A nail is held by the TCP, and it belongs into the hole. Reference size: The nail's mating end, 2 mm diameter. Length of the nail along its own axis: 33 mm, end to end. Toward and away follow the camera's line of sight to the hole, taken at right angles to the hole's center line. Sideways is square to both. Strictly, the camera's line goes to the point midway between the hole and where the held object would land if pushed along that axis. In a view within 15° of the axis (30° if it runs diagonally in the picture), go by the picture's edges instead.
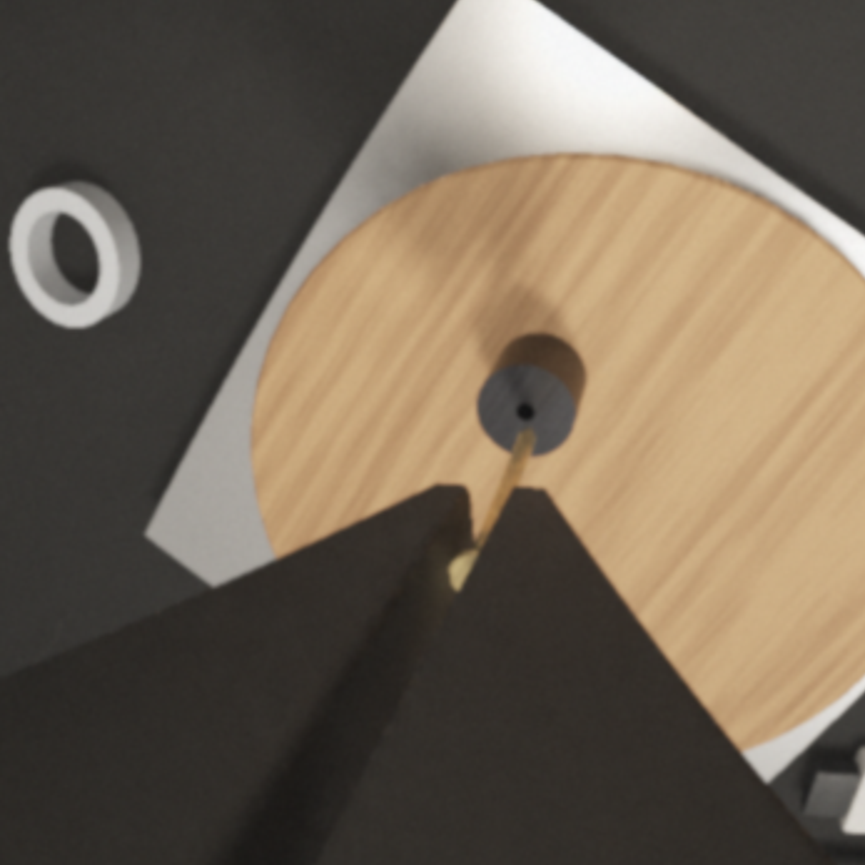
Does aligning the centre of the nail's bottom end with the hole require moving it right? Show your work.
Tip at [530, 428], hole at [525, 411]
Gap along the axis ≈ 2.7 mm
Pushed straight in, it lands at [534, 419]
Its miss has a component of 11.1 px right
Scale that way ≈ 8.28 px/mm
Offset = 11.1 / 8.28 = 1.3 mm
=> No
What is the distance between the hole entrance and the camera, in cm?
12.2 cm
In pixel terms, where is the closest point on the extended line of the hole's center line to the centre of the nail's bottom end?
[521, 420]
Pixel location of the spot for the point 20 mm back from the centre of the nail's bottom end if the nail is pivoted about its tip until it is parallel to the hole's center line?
[499, 507]
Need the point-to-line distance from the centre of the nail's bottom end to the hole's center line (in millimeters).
1.4 mm
